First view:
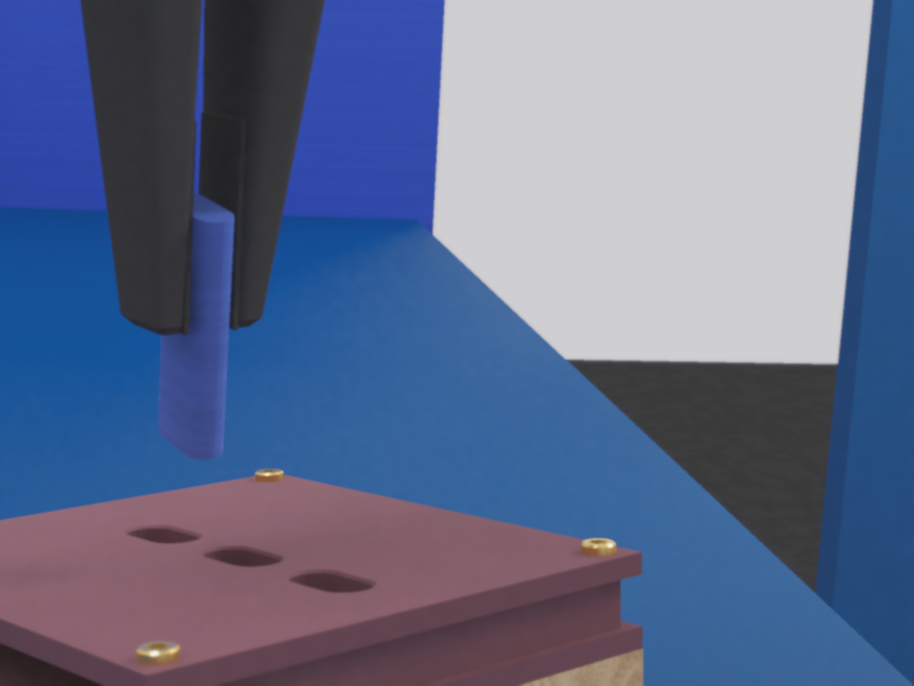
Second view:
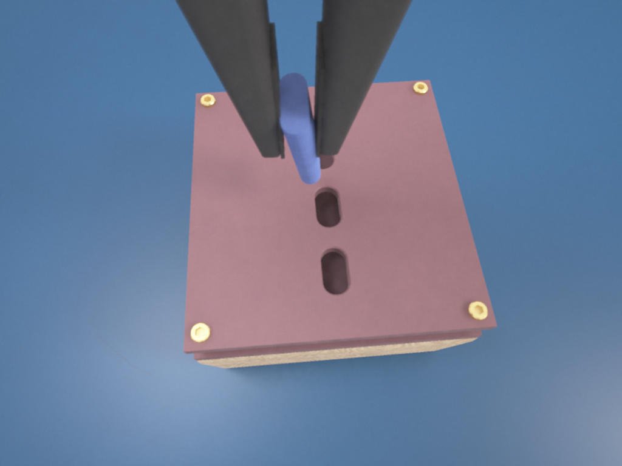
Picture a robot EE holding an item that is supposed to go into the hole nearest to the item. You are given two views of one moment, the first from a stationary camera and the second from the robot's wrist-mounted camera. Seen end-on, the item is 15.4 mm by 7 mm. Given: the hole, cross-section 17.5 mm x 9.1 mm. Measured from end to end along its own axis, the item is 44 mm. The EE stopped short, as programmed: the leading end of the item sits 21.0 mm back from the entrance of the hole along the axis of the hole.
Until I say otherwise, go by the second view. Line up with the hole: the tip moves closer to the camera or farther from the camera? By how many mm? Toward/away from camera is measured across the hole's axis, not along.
closer, 5 mm
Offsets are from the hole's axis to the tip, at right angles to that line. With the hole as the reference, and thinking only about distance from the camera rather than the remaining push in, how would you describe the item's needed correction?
Closer to the camera
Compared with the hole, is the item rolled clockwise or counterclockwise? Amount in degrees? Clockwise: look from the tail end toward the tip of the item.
clockwise, 2 degrees
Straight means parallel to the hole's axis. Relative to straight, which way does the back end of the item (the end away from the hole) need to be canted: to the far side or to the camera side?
Far side
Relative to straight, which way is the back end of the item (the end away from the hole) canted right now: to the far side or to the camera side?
Camera side
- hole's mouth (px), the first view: (241, 555)
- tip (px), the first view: (190, 441)
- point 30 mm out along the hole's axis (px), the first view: (236, 390)
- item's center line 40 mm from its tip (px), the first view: (198, 230)
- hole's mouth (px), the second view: (327, 206)
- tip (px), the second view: (309, 162)
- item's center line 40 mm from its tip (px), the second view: (295, 111)
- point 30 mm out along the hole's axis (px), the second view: (331, 158)
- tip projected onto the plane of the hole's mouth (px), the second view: (309, 194)
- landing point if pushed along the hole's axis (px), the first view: (194, 557)
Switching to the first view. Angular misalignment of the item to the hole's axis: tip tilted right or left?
left
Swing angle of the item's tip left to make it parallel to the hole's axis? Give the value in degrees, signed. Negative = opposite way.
-4
